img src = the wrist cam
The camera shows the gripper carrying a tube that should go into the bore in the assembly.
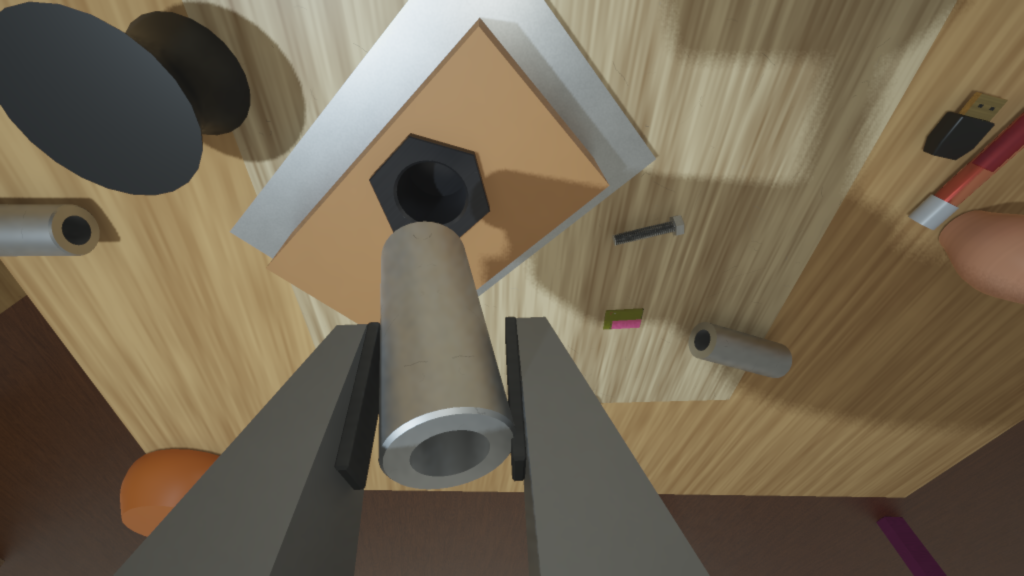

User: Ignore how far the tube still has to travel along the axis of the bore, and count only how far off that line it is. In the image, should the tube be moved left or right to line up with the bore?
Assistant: Left
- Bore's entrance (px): (431, 196)
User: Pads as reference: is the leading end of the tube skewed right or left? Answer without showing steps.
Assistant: Left
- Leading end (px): (424, 258)
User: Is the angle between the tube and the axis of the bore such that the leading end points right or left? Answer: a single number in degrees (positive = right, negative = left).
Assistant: -10.2
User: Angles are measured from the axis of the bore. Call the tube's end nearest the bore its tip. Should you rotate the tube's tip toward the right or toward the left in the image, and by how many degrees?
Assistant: Toward the right, 10.2°
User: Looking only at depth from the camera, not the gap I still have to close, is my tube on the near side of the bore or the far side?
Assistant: It's on the near side.
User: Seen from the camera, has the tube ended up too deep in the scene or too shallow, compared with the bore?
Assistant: Too shallow
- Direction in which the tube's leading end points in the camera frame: [-0.24, -0.60, 0.76]
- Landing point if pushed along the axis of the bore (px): (439, 186)
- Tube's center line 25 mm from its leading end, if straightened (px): (411, 320)
